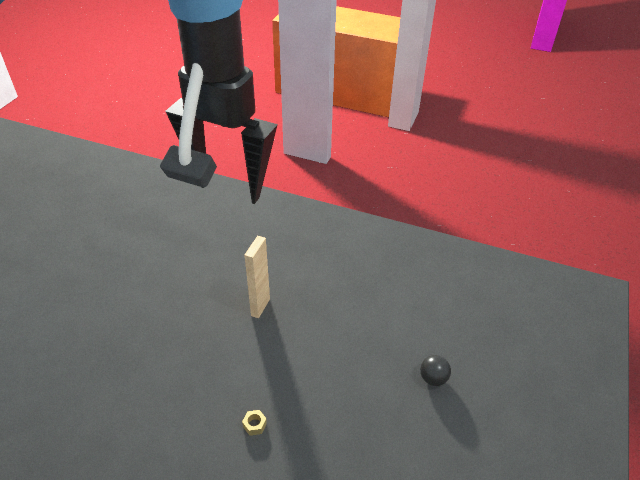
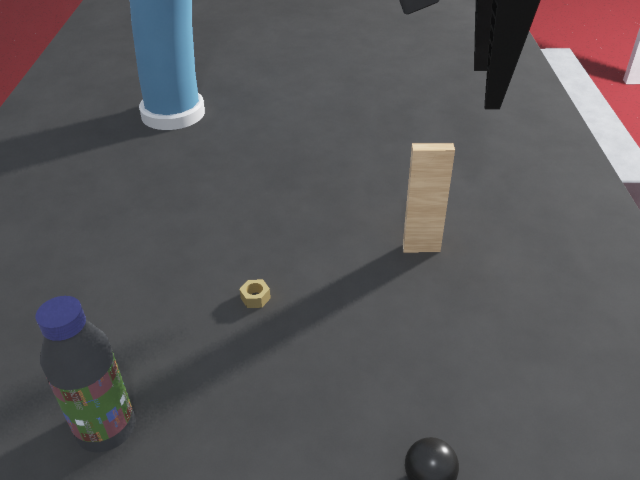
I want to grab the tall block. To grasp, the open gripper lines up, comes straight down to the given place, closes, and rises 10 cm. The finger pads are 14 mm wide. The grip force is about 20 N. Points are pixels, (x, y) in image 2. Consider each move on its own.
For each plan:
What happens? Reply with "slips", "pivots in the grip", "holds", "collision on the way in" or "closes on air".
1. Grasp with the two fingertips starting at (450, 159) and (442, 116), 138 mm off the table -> closes on air
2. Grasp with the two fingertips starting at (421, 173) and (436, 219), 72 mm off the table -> holds
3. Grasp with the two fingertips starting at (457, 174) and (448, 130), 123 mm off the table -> holds
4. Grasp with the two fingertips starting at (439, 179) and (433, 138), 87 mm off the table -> collision on the way in
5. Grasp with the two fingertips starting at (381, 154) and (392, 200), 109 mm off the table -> closes on air
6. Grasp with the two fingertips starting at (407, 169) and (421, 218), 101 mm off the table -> collision on the way in
